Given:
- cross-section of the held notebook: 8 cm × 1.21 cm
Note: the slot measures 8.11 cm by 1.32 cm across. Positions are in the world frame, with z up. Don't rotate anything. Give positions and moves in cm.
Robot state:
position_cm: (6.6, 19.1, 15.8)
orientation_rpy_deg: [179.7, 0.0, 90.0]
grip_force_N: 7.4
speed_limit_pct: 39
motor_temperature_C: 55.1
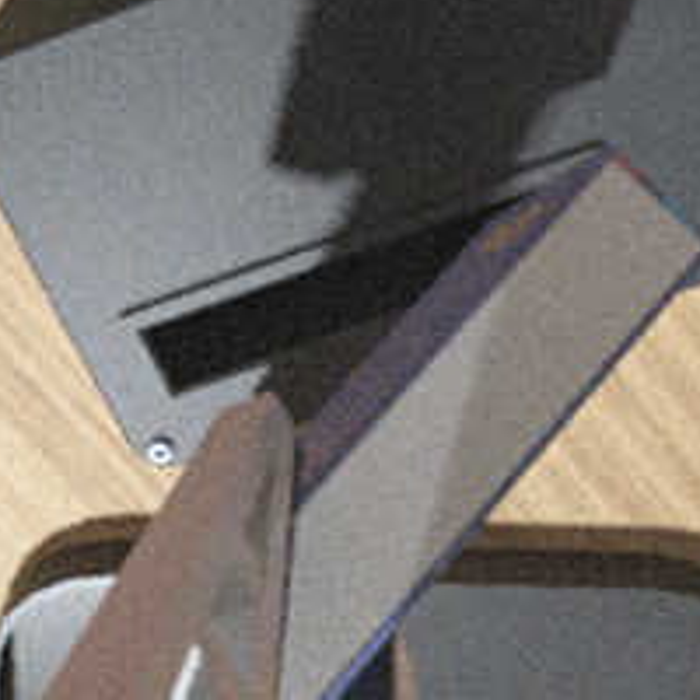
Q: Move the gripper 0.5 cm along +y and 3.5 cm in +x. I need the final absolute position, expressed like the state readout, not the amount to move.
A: (10.1, 19.6, 15.8)
